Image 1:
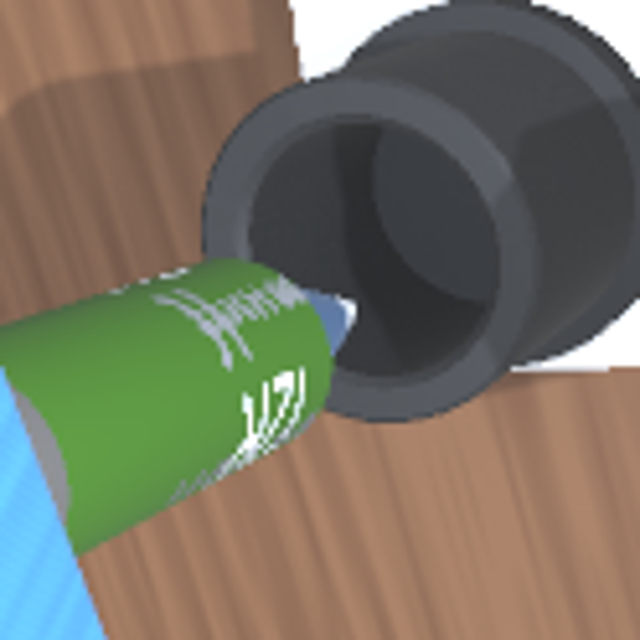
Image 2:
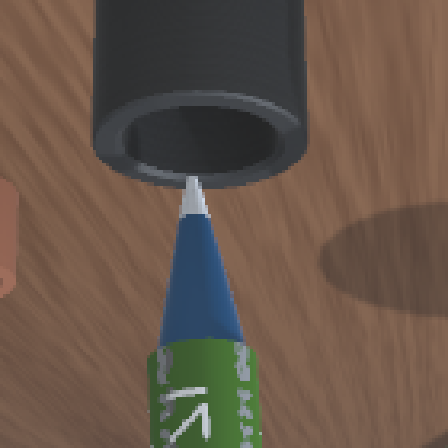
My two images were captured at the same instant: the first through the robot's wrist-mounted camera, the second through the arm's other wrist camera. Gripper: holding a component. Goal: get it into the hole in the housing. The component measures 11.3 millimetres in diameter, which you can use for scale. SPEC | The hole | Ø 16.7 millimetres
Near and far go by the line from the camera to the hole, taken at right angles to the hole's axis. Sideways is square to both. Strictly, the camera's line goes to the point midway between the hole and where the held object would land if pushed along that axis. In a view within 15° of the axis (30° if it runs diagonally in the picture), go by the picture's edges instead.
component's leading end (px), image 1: [348, 309]
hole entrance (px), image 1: [367, 253]
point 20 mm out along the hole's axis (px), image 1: [264, 310]
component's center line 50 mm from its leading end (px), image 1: [66, 428]
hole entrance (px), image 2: [199, 145]
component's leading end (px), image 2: [192, 178]
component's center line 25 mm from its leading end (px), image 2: [202, 373]
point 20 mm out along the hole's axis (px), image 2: [200, 304]
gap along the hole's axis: 0.26 cm
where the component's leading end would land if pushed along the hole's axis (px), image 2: [192, 158]
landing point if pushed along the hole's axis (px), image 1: [360, 302]

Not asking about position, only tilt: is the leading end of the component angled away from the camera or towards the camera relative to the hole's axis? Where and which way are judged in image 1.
away

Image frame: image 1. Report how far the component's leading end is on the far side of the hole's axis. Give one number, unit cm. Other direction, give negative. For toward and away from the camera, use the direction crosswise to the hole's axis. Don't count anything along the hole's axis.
+0.22

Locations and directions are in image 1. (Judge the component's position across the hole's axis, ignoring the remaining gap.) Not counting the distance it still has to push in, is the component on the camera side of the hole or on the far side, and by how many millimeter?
On the far side, 2.2 mm.

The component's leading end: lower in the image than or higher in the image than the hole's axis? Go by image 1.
lower

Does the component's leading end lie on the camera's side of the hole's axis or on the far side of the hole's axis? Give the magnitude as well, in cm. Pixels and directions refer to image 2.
far side, 0.32 cm

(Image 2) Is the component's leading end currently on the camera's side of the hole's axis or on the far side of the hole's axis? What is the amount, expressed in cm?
far side, 0.32 cm
